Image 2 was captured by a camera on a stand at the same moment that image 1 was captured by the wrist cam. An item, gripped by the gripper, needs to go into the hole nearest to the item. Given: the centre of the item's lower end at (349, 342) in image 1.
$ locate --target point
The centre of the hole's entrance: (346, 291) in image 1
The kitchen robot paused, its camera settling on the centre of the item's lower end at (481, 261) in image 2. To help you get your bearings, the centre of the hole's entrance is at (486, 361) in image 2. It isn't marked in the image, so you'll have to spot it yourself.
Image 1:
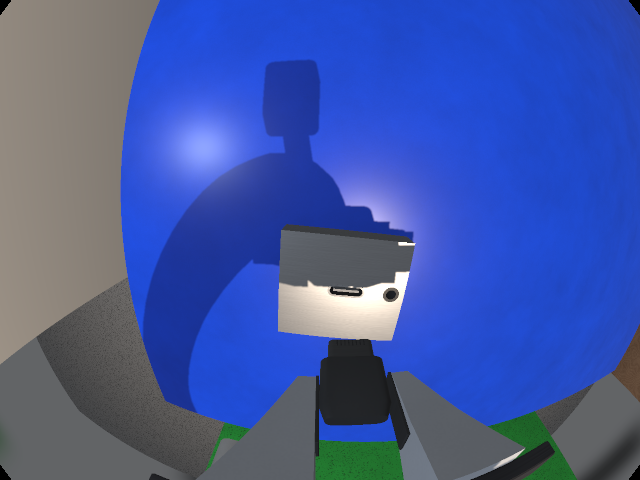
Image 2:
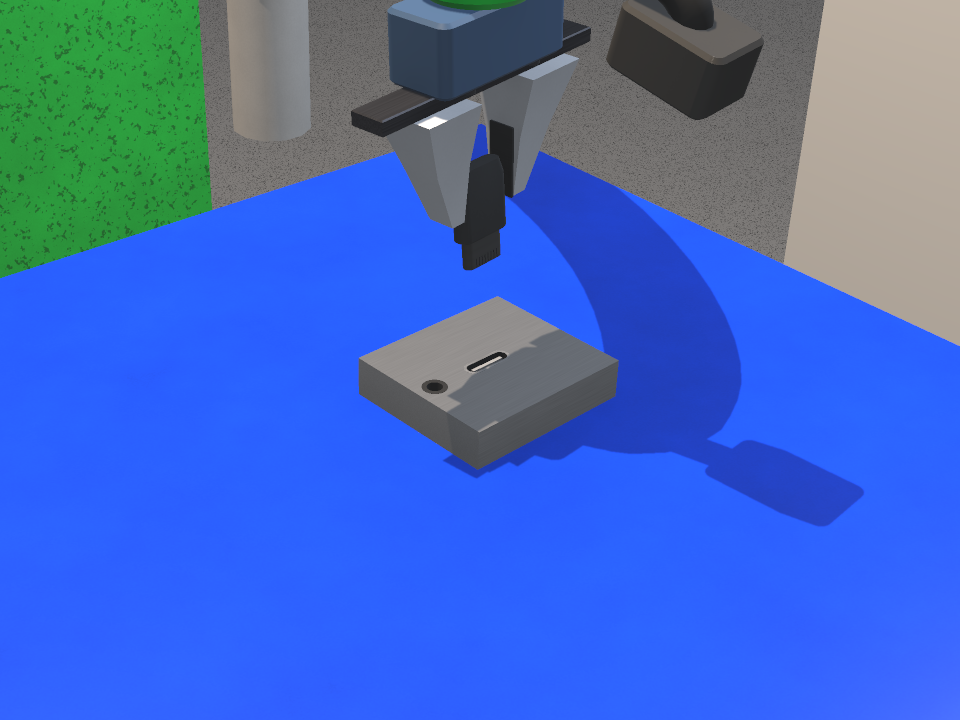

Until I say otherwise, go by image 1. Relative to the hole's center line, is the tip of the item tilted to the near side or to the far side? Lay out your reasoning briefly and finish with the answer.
If it were straight, the item would be seen about 39° from end-on
It's seen about 45° from end-on
Its tail end leans 45 - 39 = 6° to the far side, so its tip points to the near side
Answer: Near side

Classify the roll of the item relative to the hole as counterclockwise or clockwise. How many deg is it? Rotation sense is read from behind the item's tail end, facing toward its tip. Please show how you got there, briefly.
Across its tip, its midline runs from (328, 343) to (370, 342)
Matched to the hole, that would run from (328, 341) to (370, 343)
So it's rolled about 5° counterclockwise
Answer: Counterclockwise, 5 degrees

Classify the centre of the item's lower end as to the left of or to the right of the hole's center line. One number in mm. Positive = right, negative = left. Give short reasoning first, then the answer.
Tip at (349, 342), hole at (346, 291)
Gap along the axis ≈ 42.4 mm
Pushed straight in, it lands at (345, 298)
Its miss has a component of 1.4 px left
Scale that way ≈ 1.69 px/mm
Offset = 1.4 / 1.69 = 0.8 mm
Answer: -0.8

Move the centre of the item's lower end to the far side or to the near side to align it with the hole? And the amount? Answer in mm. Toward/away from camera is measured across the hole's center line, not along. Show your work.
Image 1: tip at (349, 342), hole at (346, 291)
Image 2: tip at (481, 261), hole at (486, 361)
Let g be the gap along the axis, d the offset away from image 1's camera, and s the offset to the right in image 1
s ≈ -0.8 mm
In image 1 it looks 23.4 mm out along the axis: 0.46 g + 0.89 d + 0.01 s = 23.4
In image 2 it looks 37.7 mm out along the axis: 0.85 g + 0.27 d - 0.45 s = 37.7
Solving: g = 42.6 mm, d = 4.3 mm
Answer: Near side, 4.3 mm
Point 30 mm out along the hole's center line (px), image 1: (349, 319)
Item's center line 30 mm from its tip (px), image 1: (354, 399)
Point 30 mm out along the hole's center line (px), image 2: (489, 294)
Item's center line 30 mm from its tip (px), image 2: (477, 187)
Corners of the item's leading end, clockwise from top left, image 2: (460, 268), (493, 251), (503, 254), (470, 271)
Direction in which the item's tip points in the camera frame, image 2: [0.05, 0.88, 0.48]
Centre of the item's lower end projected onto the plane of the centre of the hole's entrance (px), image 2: (478, 357)
